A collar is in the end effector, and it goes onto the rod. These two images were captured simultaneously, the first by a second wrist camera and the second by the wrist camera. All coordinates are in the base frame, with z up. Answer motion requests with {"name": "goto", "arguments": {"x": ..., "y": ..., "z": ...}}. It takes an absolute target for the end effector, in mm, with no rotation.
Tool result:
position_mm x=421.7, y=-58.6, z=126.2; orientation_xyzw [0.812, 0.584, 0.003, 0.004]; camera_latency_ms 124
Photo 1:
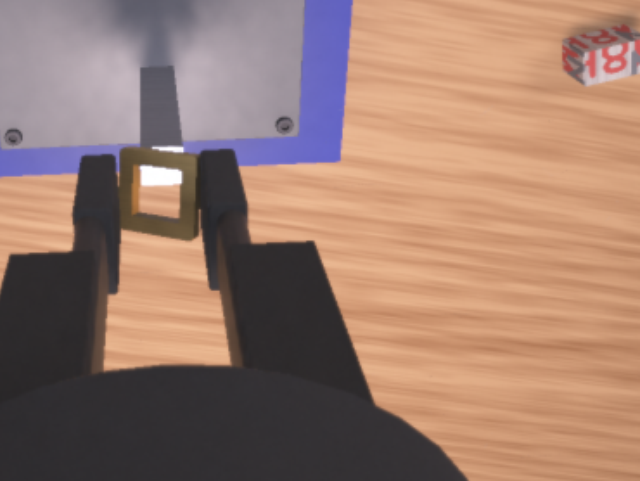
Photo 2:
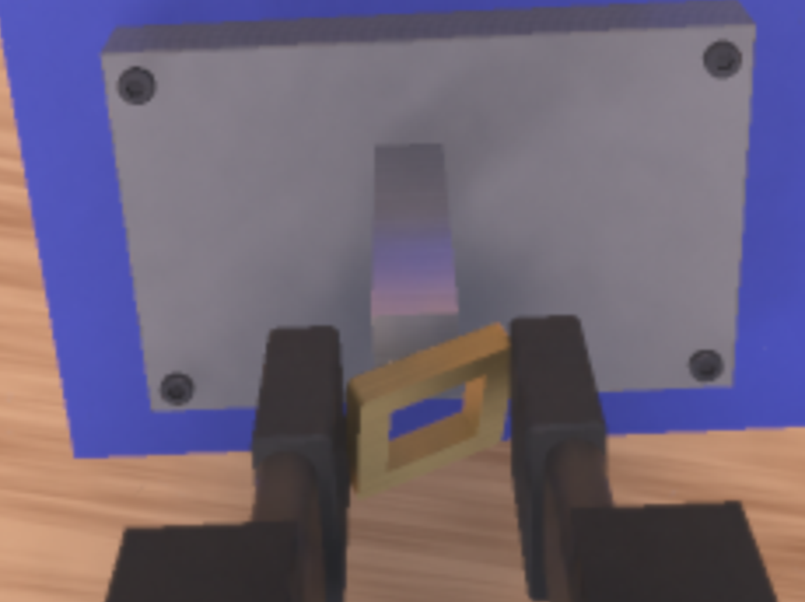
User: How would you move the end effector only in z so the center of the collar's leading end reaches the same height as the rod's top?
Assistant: {"name": "goto", "arguments": {"x": 421.7, "y": -58.6, "z": 115.0}}

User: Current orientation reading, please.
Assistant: [0.812, 0.584, 0.003, 0.004]
